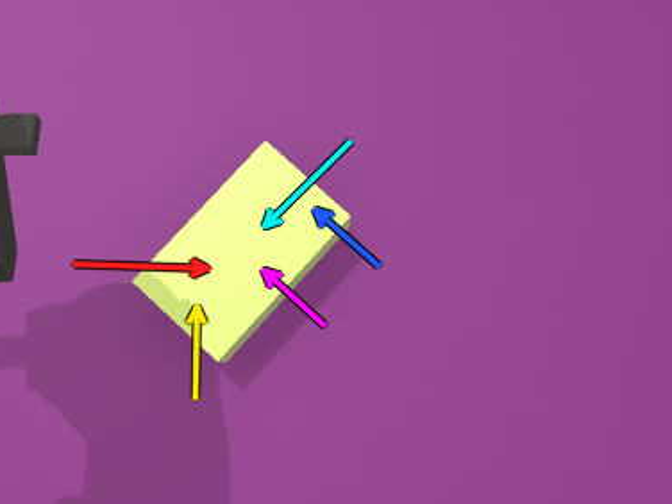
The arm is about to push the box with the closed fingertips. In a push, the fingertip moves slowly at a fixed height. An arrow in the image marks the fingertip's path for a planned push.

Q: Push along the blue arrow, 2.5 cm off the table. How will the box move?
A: It slides, and turns counterclockwise by about 20° (seen from above).
